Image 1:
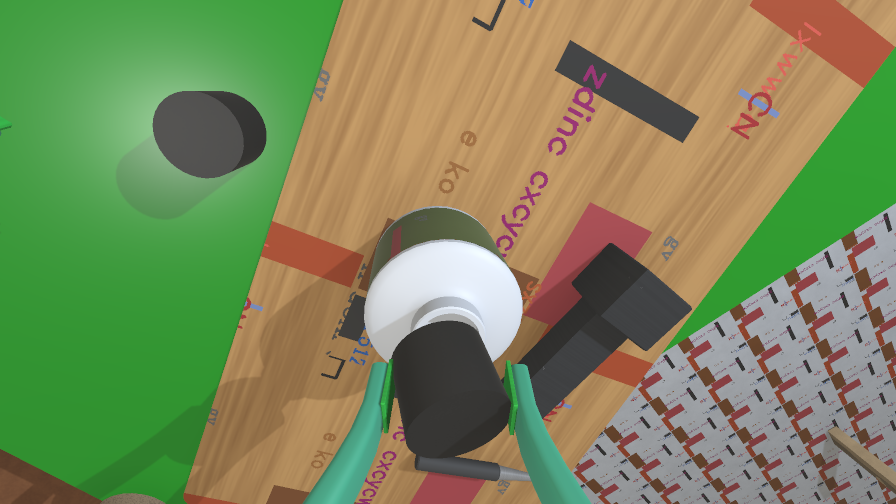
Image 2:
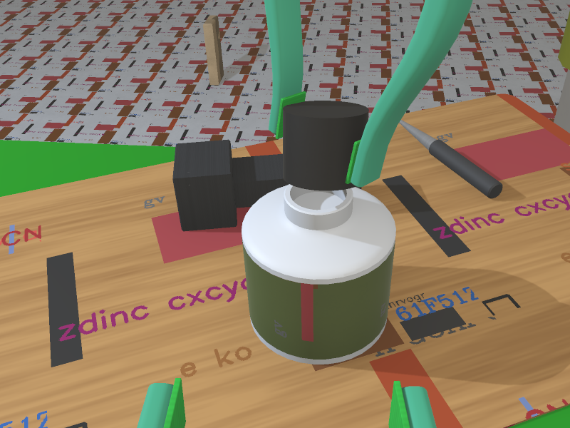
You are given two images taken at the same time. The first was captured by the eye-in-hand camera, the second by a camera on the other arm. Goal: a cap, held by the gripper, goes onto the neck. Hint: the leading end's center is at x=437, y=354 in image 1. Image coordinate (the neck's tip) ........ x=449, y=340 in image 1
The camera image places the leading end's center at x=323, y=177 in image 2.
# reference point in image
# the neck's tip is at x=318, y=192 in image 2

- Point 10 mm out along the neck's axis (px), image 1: x=451, y=355
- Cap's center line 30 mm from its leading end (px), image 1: x=459, y=423
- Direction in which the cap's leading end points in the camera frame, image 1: [-0.27, -0.56, 0.79]
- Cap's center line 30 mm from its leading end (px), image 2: x=325, y=110
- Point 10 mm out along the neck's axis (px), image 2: x=318, y=174
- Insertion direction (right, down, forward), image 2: [0.03, 0.79, 0.61]
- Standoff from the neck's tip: 12.6 mm
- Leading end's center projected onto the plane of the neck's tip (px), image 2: x=323, y=200
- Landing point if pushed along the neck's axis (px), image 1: x=435, y=336
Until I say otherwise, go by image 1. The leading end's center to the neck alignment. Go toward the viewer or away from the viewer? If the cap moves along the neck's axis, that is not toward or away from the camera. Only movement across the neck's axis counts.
Away
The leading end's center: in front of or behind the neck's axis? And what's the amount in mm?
In front, 3.3 mm
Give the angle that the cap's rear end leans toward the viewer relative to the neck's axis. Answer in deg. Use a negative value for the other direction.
-13.8
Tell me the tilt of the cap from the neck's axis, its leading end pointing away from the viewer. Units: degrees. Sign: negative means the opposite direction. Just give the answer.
-13.8
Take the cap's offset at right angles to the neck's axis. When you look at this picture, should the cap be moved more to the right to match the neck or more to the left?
right
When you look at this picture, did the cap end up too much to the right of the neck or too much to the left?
left
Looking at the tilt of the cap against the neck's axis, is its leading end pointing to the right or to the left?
Left
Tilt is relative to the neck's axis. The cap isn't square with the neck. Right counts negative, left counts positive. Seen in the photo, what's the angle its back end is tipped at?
-8.6°
